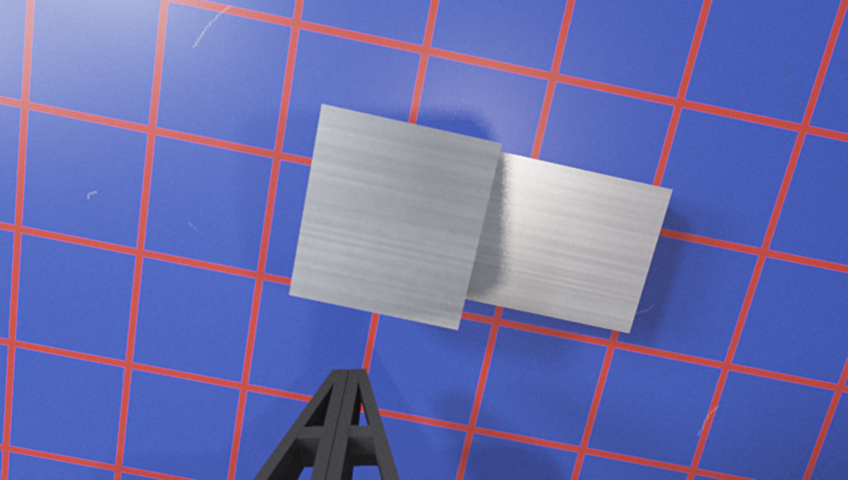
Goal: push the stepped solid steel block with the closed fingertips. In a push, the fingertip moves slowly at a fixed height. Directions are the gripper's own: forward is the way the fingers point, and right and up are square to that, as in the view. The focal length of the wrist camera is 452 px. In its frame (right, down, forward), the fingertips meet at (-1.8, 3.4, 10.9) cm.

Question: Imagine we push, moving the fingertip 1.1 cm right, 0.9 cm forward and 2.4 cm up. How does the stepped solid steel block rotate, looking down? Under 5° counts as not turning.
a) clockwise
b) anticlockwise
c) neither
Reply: a

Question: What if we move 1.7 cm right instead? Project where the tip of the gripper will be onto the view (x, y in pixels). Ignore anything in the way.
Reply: (423, 376)

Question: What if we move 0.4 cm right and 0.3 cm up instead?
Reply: (363, 369)
